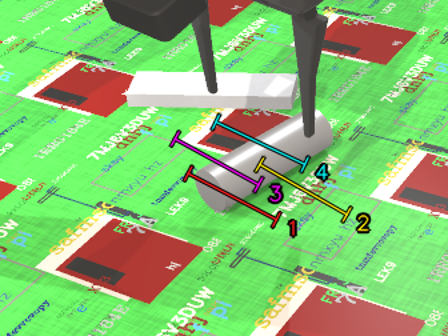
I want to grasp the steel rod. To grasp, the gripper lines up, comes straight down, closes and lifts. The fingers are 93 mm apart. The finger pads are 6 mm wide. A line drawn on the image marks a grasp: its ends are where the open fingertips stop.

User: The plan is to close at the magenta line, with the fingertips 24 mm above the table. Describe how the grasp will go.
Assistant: It slips out of the fingers as they lift.
